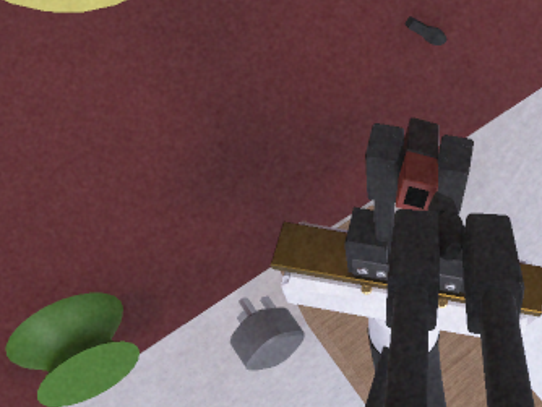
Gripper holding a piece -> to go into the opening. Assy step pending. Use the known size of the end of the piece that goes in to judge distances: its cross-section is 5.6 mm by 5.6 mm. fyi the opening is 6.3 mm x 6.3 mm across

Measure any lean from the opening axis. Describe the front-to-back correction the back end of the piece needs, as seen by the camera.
Leaning away from the camera
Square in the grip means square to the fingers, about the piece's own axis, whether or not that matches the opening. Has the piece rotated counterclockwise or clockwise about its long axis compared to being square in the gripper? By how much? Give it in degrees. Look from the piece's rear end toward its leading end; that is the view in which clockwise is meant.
Clockwise, 23°
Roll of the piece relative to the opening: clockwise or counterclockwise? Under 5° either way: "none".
Clockwise
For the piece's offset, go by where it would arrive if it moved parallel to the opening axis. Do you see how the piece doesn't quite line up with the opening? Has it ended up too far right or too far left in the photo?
It's ended up too far right.
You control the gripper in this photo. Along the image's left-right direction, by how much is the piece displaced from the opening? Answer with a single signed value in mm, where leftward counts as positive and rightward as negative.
-7 mm
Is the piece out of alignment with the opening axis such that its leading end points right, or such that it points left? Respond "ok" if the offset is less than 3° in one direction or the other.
Left
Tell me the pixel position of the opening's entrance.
(416, 197)
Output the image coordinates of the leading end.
(439, 202)
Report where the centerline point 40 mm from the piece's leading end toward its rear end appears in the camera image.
(452, 251)
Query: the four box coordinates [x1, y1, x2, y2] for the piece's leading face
[430, 193, 449, 211]
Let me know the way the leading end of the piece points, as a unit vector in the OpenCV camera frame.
[-0.03, -0.30, 0.95]
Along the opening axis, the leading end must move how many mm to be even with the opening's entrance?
2 mm
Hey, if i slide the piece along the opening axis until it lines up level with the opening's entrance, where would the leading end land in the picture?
(439, 198)
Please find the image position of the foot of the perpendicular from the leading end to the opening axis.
(415, 201)
